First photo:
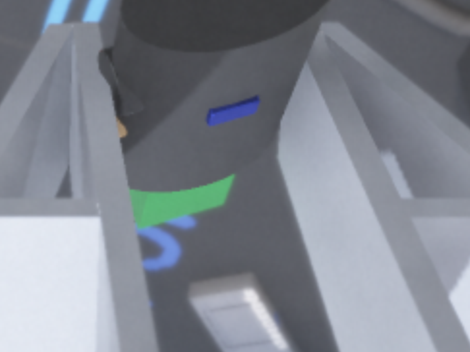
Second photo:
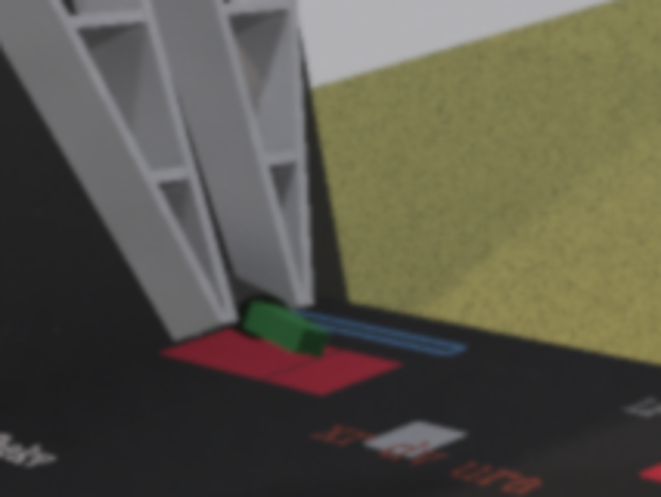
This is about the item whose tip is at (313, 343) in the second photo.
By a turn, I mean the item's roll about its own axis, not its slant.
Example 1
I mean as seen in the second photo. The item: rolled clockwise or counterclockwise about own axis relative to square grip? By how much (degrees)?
Clockwise, 17°
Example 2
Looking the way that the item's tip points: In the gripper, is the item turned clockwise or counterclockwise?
Counterclockwise
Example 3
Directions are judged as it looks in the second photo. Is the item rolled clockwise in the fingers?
Yes
